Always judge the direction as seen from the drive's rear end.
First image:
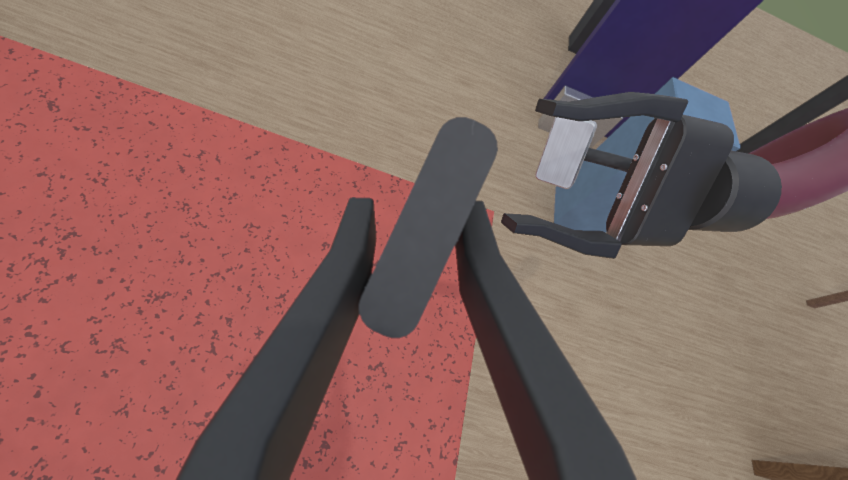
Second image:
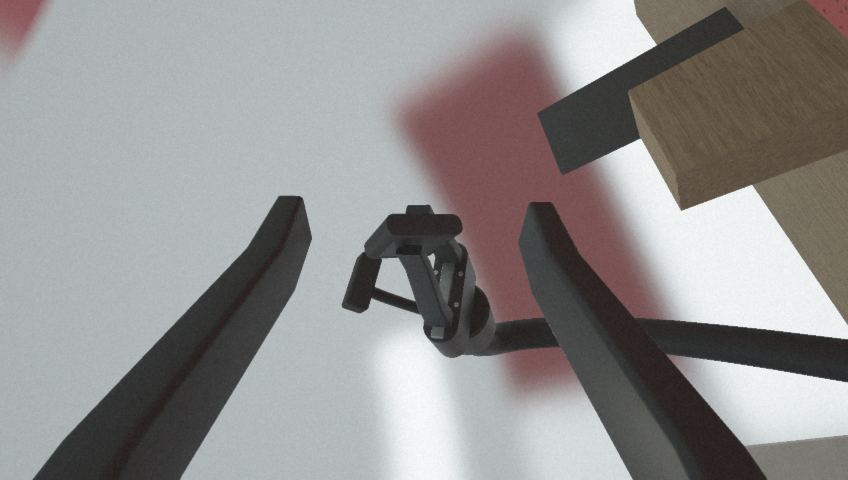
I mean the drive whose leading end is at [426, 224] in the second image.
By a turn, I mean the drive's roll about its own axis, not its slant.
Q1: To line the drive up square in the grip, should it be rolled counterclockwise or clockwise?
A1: Counterclockwise
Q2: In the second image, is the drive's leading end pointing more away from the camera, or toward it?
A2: Toward
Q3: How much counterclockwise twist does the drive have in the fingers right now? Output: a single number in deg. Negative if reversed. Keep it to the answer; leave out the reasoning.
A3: -23.7
